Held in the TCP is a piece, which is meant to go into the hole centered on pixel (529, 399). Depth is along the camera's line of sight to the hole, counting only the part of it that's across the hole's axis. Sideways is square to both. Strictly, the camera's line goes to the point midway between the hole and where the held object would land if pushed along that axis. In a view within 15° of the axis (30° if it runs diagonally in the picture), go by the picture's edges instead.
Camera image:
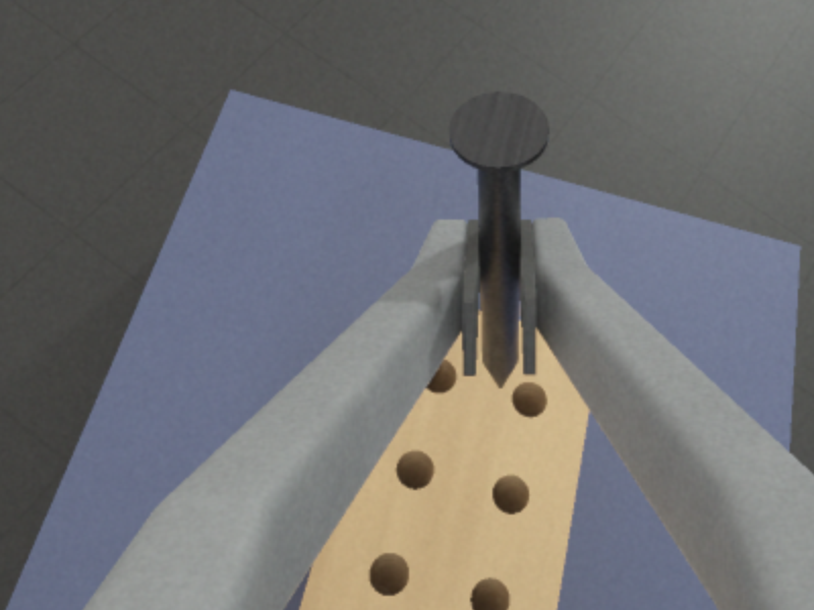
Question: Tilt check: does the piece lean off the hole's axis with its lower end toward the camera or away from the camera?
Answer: toward
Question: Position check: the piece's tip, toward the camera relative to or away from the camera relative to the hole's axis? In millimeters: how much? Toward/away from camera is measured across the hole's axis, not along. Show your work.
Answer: Lower end at (500,386), hole at (529,399)
Gap along the axis ≈ 21.3 mm
Pushed straight in, it lands at (477,432)
Its miss has a component of 55.1 px toward the camera
Scale that way ≈ 5.79 px/mm
Offset = 55.1 / 5.79 = 9.5 mm
Final answer: 9.5 mm toward
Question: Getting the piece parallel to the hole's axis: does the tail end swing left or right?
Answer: right
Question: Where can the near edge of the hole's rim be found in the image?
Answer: (521,415)
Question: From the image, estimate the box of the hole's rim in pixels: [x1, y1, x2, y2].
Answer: [511, 381, 547, 417]
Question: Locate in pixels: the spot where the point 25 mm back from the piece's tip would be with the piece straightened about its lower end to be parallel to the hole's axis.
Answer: (533,320)
